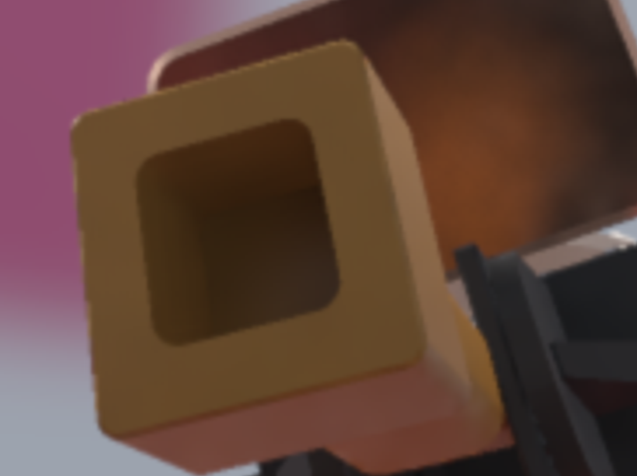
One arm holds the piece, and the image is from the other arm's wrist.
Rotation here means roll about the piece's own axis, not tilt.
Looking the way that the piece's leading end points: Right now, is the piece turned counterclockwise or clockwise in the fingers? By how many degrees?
Counterclockwise, 4°
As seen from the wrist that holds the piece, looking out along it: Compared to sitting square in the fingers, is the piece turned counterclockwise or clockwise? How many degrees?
Counterclockwise, 4°
